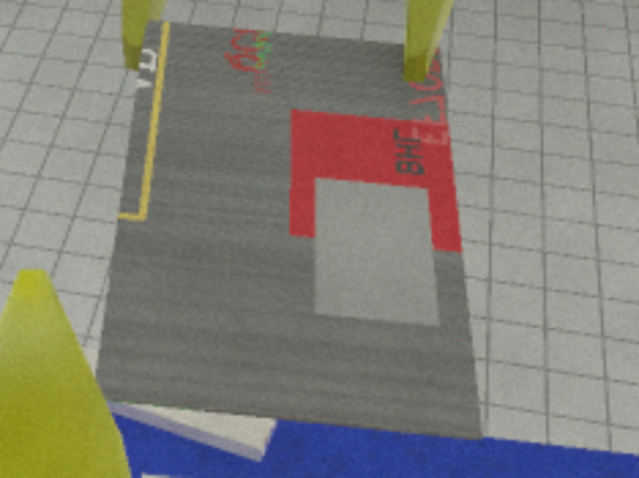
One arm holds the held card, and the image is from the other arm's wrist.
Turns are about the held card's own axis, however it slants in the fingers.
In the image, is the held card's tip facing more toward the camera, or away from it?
toward
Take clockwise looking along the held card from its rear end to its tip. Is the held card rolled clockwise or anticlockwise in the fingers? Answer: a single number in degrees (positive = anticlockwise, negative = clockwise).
+8
